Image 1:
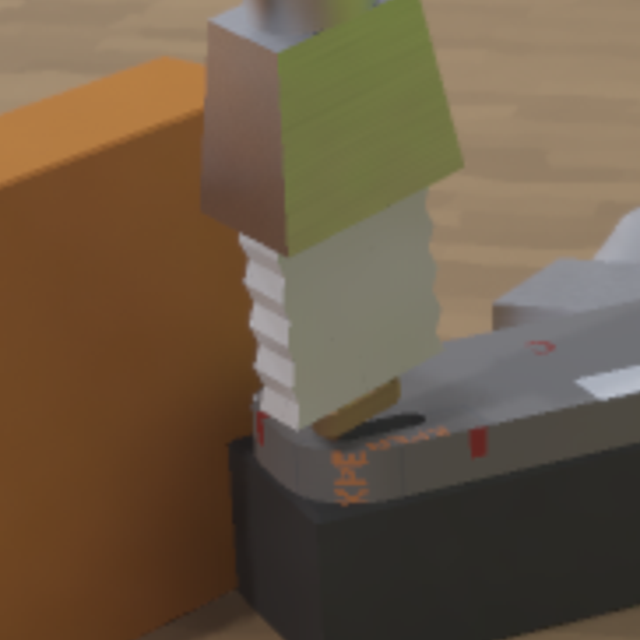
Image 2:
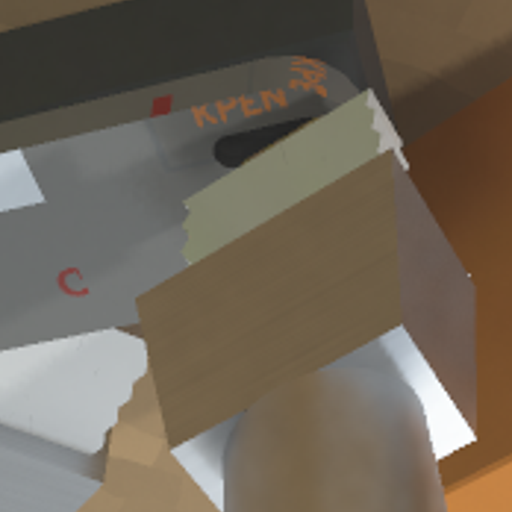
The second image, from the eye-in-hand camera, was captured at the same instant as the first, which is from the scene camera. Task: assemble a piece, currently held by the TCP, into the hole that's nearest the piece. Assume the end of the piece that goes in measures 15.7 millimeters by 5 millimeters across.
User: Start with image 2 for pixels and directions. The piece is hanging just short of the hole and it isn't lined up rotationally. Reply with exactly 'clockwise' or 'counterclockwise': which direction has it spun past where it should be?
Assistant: counterclockwise

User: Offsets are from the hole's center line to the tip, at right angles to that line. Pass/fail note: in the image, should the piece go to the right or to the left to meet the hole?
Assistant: To the left

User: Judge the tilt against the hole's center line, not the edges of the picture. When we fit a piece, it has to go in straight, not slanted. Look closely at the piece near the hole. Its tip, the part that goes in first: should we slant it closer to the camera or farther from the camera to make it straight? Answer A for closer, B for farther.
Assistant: A

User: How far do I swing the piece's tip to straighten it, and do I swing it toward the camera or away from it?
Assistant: 10°, toward the camera

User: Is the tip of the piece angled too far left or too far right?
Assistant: Too far left
